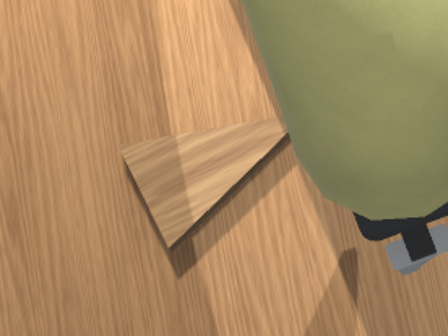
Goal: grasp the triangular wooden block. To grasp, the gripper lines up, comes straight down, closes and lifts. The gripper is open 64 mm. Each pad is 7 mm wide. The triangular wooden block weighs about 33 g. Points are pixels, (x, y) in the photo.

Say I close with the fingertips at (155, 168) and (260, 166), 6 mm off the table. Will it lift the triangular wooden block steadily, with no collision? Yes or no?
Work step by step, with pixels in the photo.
Way in: a finger hits the triangular wooden block at (153, 172).
Answer: No
